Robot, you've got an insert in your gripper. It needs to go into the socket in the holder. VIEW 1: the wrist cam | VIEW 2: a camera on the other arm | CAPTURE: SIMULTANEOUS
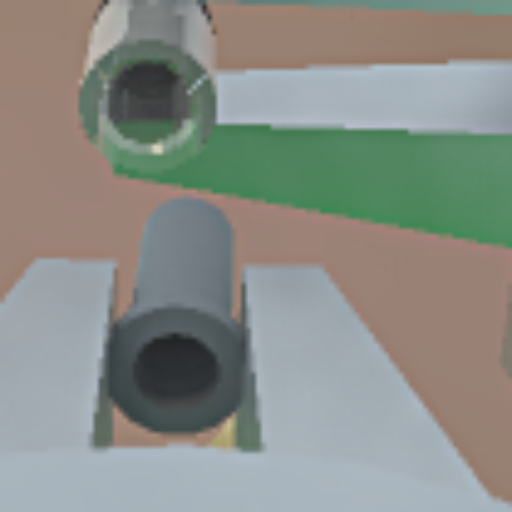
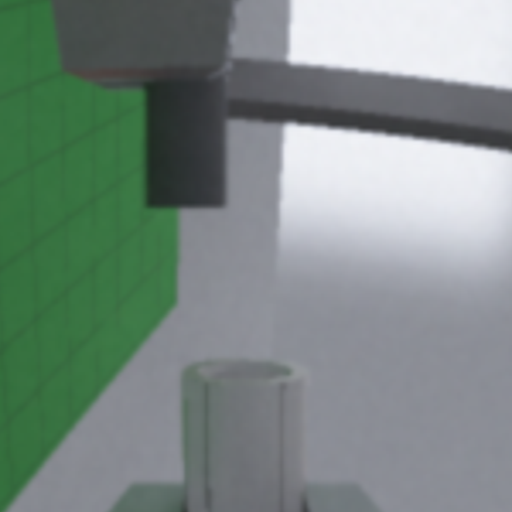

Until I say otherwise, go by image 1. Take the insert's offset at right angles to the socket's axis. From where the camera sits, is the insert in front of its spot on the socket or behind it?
behind
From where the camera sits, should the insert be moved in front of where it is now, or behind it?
in front
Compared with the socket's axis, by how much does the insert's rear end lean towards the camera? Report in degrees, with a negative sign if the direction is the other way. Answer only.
-0.2
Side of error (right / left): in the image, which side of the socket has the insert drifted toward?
Right
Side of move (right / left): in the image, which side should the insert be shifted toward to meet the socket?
Left
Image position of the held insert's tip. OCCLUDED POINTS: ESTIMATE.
[188, 239]
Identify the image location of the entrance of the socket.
[147, 106]
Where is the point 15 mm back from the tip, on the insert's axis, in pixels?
[180, 328]
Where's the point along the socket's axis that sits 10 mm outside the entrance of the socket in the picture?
[144, 147]
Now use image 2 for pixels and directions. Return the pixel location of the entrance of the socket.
[245, 370]
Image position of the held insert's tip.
[185, 207]
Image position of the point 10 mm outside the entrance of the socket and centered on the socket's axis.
[245, 268]
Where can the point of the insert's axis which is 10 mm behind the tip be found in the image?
[185, 98]
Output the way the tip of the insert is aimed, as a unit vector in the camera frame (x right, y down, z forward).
[0.00, 0.96, 0.28]
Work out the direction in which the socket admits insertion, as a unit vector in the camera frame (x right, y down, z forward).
[0.00, 0.95, 0.31]
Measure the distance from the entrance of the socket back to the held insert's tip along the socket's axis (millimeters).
16.1
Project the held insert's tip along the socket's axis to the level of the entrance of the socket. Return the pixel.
[187, 379]
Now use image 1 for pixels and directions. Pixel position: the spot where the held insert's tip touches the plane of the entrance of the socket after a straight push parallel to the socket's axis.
[188, 165]
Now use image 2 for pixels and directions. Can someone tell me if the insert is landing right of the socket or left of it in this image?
It's landing left of it.
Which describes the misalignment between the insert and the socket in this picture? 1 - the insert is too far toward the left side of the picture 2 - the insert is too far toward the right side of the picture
1
